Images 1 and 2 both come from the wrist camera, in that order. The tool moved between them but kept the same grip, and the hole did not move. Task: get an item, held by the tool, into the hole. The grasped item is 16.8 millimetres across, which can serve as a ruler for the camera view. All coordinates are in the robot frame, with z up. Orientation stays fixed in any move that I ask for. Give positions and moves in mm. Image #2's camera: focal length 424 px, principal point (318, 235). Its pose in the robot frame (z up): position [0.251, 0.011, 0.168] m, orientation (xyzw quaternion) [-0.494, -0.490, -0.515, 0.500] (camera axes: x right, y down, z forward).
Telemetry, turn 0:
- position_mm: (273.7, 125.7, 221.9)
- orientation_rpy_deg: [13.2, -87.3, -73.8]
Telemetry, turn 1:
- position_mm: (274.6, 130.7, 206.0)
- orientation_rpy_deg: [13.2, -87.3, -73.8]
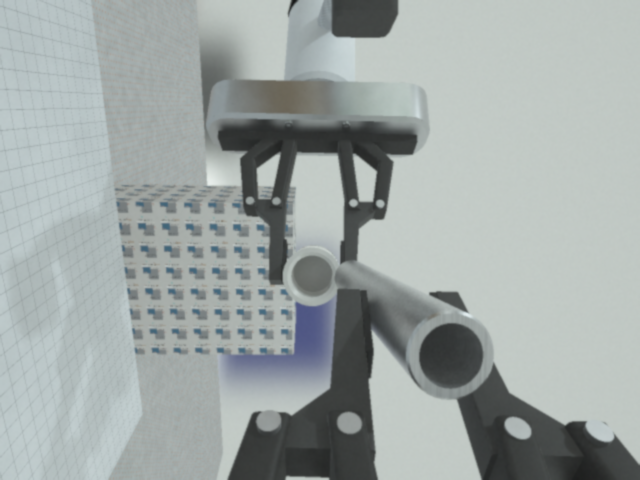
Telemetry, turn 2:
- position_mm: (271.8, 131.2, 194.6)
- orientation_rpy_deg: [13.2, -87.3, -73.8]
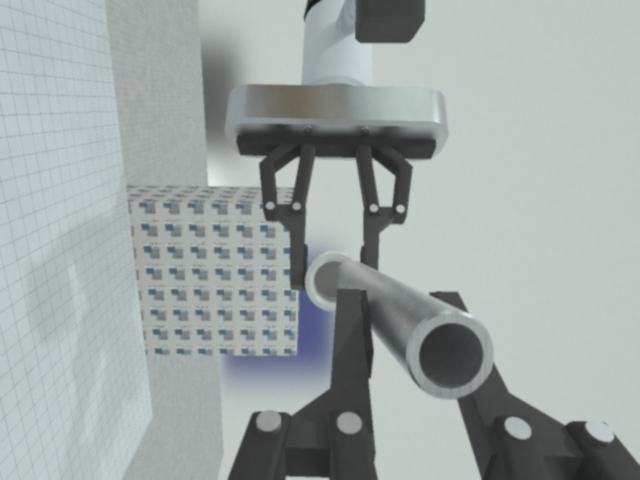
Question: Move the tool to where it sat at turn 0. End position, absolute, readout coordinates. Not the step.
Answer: (273.7, 125.7, 221.9)

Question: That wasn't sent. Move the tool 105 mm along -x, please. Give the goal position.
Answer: (166.8, 131.2, 194.6)

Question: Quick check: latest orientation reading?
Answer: [13.2, -87.3, -73.8]
